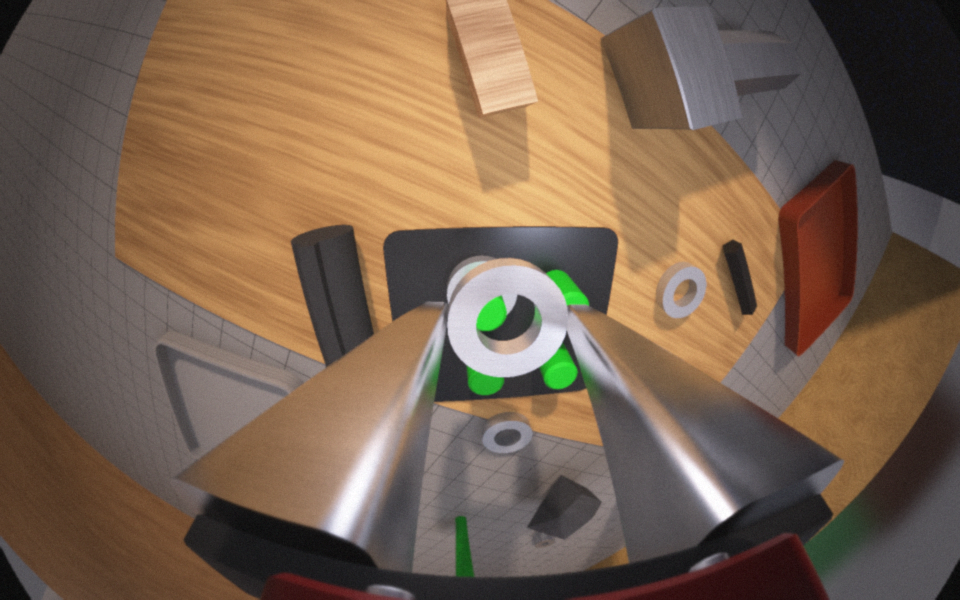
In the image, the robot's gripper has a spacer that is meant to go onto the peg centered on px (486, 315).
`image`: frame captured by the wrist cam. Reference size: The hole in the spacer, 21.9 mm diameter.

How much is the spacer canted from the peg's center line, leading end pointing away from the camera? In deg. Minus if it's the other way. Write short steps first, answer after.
Leading end at (504, 313)
10 mm back along its center line: (509, 325)
If it were straight, that would be at (509, 328)
The difference has a component of 2.5 px towards the camera
At about 2.59 px/mm, that's 2.5 / 2.59 = 1.0 mm
Its back end leans asin(1.0 / 10) = 6° that way, so its leading end points away from the camera
=> 6
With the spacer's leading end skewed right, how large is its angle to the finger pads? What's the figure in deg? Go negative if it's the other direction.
-5
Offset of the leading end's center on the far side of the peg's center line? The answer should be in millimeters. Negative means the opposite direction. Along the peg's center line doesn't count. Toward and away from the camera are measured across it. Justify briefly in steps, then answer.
Leading end at (504, 313), peg at (486, 315)
Gap along the axis ≈ 44.9 mm
Pushed straight on, it lands at (490, 268)
Its miss has a component of 44.8 px towards the camera
Scale that way ≈ 1.85 px/mm
Offset = 44.8 / 1.85 = 24.2 mm
=> -24.2
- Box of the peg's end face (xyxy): [470, 300, 503, 329]
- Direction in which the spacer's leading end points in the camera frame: [-0.09, -0.35, 0.93]
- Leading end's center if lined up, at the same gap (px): (498, 370)
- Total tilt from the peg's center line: 6°
